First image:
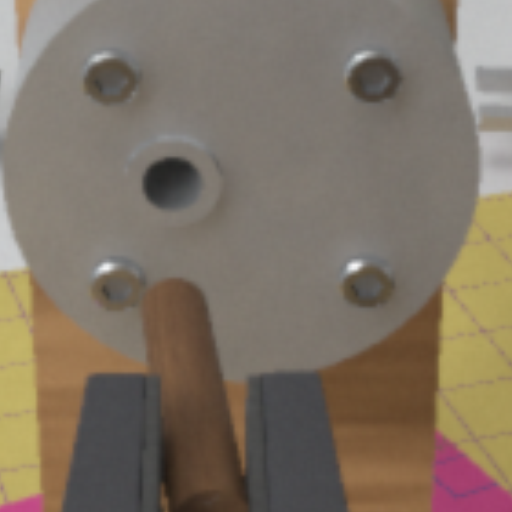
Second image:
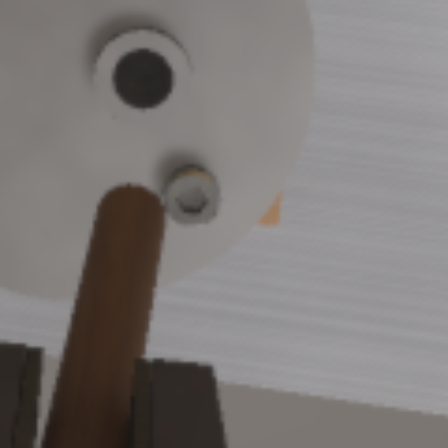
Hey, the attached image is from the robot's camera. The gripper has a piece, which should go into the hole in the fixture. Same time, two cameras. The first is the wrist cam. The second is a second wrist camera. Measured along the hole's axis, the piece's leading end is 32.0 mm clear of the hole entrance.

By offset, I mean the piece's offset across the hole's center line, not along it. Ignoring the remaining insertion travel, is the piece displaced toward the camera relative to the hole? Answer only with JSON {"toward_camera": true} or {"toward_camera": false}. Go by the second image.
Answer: {"toward_camera": false}
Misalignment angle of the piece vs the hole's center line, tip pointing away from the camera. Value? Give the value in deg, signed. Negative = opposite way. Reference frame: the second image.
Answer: -7.3
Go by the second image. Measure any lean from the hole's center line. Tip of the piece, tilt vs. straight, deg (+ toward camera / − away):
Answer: 7.3°
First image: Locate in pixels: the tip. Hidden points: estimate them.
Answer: (174, 309)
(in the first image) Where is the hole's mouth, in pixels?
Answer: (172, 184)
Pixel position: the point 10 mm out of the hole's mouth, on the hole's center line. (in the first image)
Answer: (171, 225)
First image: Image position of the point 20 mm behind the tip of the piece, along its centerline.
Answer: (188, 394)
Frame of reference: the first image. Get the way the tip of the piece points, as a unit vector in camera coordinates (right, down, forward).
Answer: [-0.09, -0.33, 0.94]
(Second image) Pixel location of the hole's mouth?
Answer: (142, 79)
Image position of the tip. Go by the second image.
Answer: (131, 216)
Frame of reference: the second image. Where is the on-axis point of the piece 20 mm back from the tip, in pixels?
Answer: (106, 341)
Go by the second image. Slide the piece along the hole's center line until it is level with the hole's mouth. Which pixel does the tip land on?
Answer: (137, 99)
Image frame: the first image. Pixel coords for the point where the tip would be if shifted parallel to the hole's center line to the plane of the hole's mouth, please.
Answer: (176, 165)
